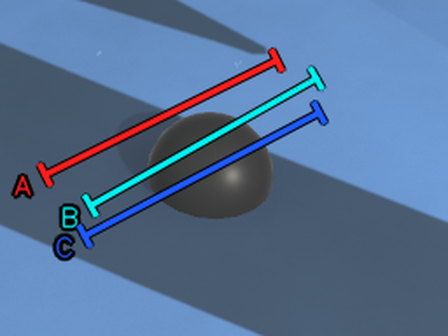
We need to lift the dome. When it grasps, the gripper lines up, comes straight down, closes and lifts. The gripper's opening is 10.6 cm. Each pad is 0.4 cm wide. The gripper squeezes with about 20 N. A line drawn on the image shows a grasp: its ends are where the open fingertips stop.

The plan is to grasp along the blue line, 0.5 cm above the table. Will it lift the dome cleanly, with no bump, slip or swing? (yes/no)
yes
